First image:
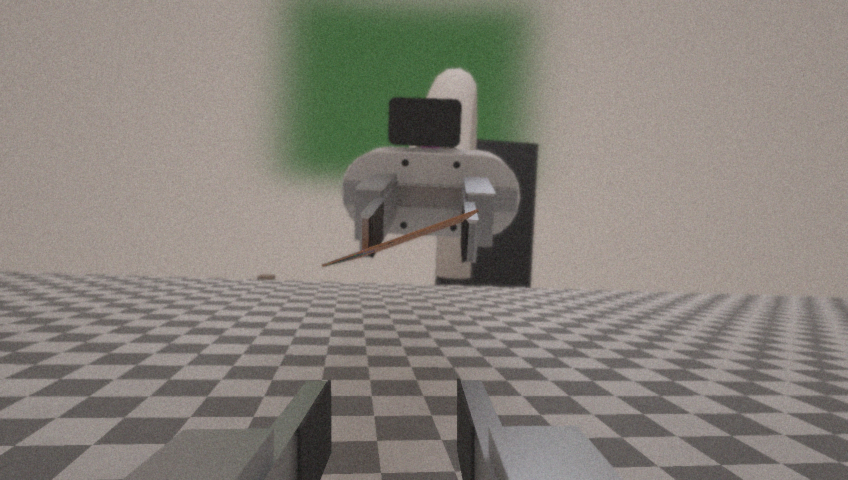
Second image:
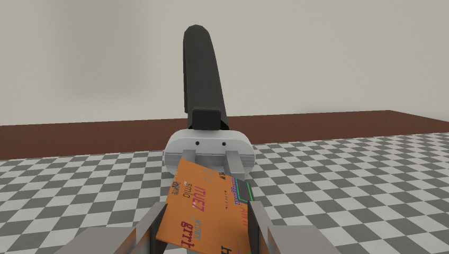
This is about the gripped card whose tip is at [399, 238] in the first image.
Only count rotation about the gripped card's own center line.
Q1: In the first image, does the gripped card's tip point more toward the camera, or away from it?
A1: toward
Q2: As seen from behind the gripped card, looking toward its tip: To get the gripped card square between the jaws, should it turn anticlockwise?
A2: yes
